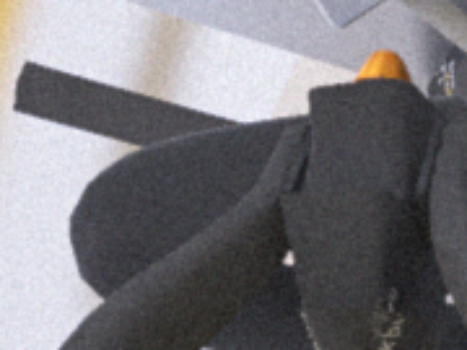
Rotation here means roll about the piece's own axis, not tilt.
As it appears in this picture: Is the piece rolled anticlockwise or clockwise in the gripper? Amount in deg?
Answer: 9 degrees anticlockwise

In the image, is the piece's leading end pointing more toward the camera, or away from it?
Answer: away
